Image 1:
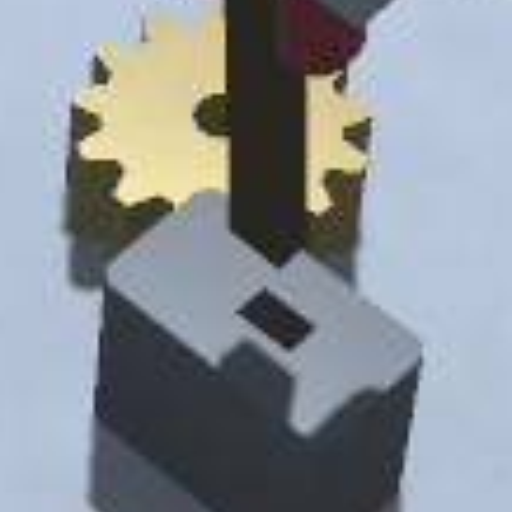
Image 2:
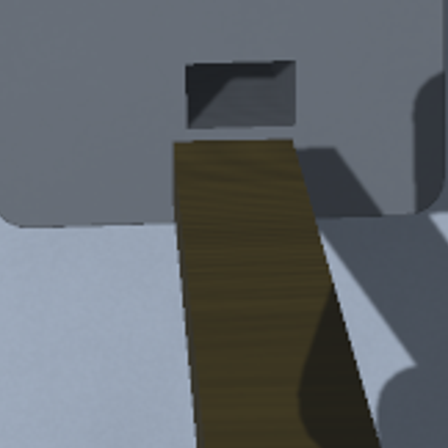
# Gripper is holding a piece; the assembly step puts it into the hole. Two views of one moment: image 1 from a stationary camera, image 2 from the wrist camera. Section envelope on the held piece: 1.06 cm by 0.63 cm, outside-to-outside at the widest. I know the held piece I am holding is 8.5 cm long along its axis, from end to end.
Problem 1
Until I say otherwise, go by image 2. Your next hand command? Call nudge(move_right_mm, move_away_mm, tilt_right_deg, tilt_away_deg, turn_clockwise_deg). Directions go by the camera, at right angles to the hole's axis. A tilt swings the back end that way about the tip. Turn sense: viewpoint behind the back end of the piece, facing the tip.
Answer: nudge(2.8, -0.8, 2, -7, -1)

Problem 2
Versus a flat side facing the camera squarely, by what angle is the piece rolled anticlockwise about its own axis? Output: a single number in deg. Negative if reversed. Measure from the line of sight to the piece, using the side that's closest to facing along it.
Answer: -10
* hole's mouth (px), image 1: [276, 319]
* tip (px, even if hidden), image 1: [268, 239]
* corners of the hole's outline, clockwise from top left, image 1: [234, 311], [264, 287], [318, 328], [288, 353]
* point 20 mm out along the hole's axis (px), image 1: [287, 239]
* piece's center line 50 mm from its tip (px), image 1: [266, 46]
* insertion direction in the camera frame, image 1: [-0.03, 0.71, 0.71]
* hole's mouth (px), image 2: [240, 95]
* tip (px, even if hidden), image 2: [232, 170]
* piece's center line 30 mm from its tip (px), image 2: [267, 357]
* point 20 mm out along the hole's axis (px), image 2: [260, 156]
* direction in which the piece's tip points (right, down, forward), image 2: [-0.01, -0.29, 0.96]
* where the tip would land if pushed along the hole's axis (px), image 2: [216, 109]
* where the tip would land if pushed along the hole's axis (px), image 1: [258, 316]
